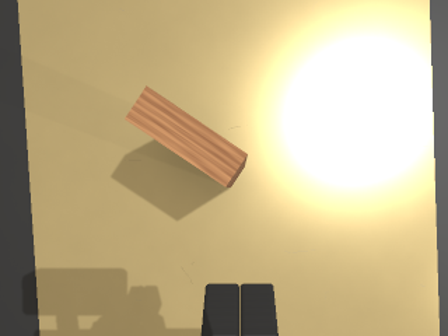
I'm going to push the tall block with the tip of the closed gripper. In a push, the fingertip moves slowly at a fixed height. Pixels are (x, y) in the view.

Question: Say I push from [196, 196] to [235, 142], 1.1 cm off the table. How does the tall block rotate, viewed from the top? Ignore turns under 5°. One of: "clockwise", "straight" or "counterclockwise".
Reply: counterclockwise

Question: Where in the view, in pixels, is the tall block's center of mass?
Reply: [198, 148]

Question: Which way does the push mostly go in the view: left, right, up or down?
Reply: up
